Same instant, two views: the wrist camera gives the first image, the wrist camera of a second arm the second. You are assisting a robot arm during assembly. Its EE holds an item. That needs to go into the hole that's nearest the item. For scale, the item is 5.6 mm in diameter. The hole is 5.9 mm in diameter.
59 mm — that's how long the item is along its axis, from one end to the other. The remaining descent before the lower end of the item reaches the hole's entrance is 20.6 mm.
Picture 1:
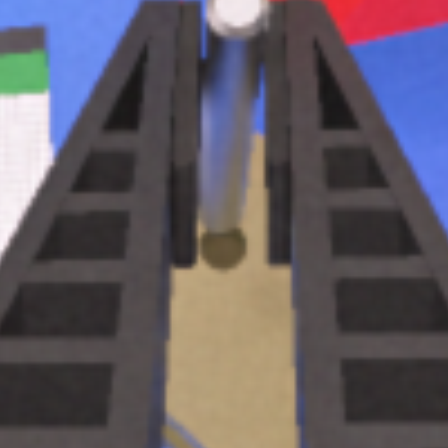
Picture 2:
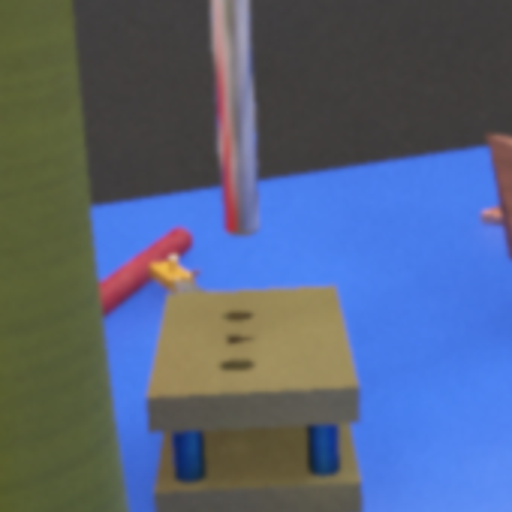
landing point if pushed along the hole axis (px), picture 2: (249, 361)
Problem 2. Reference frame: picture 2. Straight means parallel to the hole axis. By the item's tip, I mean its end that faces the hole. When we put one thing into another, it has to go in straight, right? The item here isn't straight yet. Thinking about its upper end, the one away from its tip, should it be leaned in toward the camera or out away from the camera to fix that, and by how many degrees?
In toward the camera, 3 degrees.
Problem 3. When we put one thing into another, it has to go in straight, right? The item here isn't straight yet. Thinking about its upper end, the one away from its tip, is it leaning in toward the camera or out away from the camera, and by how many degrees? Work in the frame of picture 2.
Out away from the camera, 3 degrees.
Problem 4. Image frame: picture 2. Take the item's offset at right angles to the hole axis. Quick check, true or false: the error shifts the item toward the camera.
False
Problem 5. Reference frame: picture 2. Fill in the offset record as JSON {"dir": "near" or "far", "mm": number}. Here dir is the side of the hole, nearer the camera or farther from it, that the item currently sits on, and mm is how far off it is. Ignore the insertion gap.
{"dir": "far", "mm": 1.5}
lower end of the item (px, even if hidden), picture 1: (219, 209)
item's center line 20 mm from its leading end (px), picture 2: (234, 101)
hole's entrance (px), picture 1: (223, 246)
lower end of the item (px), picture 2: (242, 234)
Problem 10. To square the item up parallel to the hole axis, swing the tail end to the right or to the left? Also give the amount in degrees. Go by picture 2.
0 deg
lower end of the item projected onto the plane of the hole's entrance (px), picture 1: (222, 267)
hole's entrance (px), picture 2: (236, 365)
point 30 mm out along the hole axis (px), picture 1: (219, 156)
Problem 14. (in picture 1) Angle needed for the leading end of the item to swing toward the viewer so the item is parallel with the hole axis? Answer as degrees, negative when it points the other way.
2
